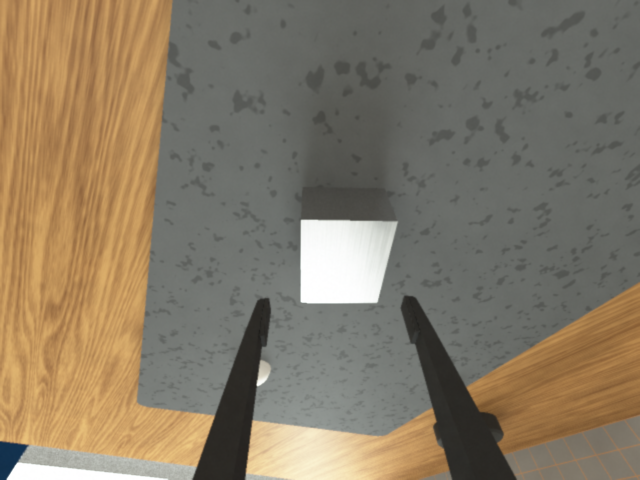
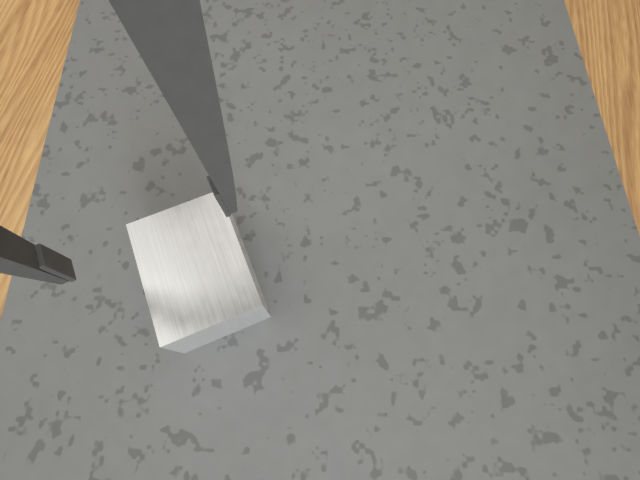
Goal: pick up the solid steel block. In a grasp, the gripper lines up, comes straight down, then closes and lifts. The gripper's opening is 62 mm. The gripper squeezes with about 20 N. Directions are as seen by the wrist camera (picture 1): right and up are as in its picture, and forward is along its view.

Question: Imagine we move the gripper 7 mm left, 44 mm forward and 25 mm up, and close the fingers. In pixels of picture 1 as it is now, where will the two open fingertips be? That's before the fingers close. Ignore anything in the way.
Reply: (271, 248) and (370, 246)

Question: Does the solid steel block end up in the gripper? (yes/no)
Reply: no
